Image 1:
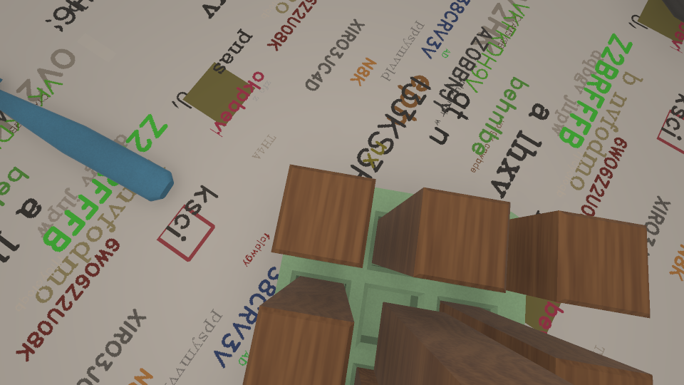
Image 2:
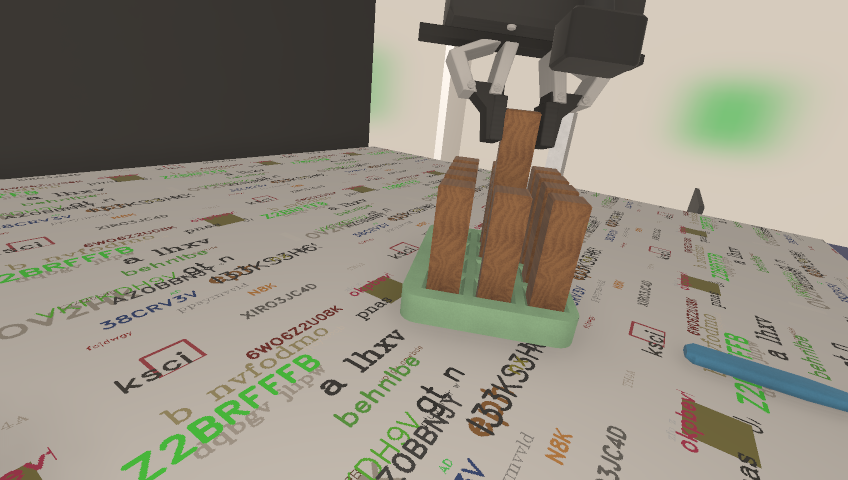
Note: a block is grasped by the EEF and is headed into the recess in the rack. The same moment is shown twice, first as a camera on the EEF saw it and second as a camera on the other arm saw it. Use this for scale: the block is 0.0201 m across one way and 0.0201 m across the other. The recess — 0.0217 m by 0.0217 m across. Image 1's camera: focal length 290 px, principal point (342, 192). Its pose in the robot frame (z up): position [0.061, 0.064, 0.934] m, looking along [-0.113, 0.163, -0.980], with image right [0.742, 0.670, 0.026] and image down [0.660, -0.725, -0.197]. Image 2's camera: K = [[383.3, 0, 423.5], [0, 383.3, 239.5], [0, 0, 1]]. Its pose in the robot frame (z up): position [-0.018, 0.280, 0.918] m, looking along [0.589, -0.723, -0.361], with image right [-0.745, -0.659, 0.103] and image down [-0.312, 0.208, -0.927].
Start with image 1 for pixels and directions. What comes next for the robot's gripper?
It's lined up and straight, so guide it straight in.

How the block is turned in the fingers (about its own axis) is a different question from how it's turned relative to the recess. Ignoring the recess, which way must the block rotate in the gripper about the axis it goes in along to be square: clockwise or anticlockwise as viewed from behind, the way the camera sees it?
anticlockwise

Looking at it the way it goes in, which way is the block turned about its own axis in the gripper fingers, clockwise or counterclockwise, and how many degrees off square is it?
10° clockwise
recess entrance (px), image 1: (390, 320)
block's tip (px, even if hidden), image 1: (409, 339)
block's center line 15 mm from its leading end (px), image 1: (423, 356)
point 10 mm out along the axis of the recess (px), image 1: (395, 326)
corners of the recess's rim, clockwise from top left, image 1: (368, 288), (419, 297), (413, 352), (360, 343)
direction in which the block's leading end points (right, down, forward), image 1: [-0.03, 0.20, 0.98]
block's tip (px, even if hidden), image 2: (500, 230)
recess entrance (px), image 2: (493, 269)
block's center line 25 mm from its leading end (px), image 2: (506, 194)
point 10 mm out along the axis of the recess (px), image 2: (495, 256)
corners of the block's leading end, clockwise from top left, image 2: (486, 224), (513, 228), (514, 237), (486, 233)
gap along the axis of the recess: 28.8 mm
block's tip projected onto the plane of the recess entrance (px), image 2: (492, 269)
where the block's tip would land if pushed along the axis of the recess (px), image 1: (391, 318)

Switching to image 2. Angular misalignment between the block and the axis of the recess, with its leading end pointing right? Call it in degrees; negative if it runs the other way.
0
